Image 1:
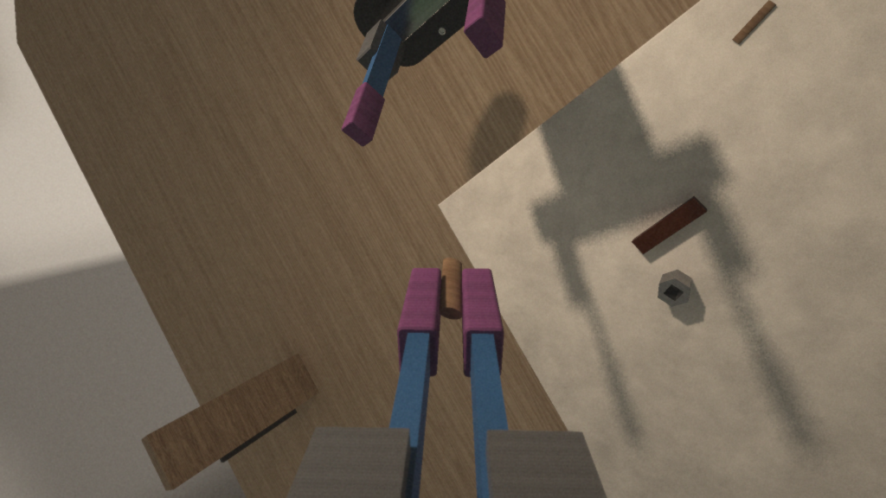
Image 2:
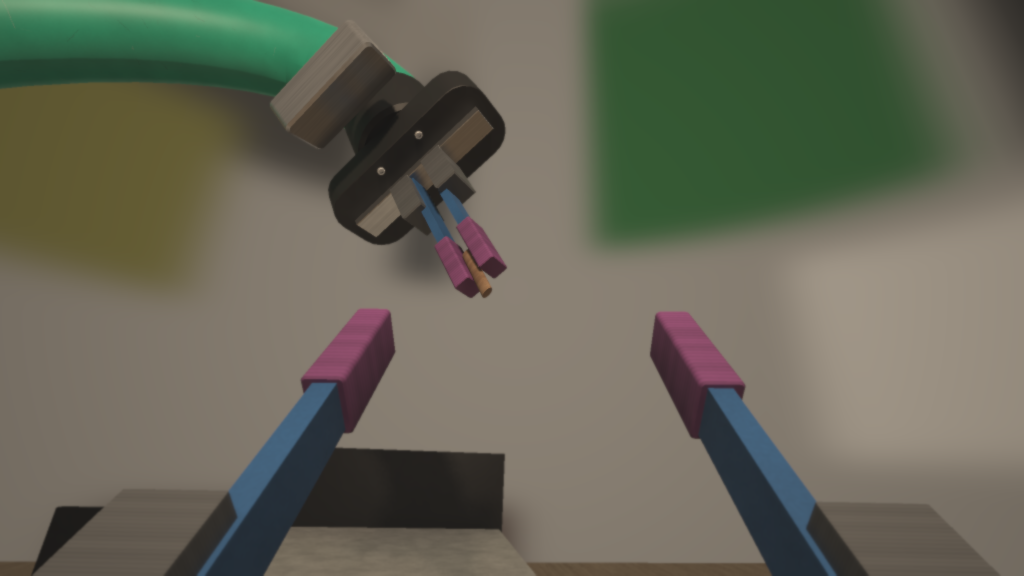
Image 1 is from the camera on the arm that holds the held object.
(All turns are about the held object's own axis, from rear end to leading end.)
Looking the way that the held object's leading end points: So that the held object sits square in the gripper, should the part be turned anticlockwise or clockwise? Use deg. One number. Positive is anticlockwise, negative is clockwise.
17
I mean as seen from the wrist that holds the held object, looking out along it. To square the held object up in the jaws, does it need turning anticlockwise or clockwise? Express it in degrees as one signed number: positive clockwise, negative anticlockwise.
-17
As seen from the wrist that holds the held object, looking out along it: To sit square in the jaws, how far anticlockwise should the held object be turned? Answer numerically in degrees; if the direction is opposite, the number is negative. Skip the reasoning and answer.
17
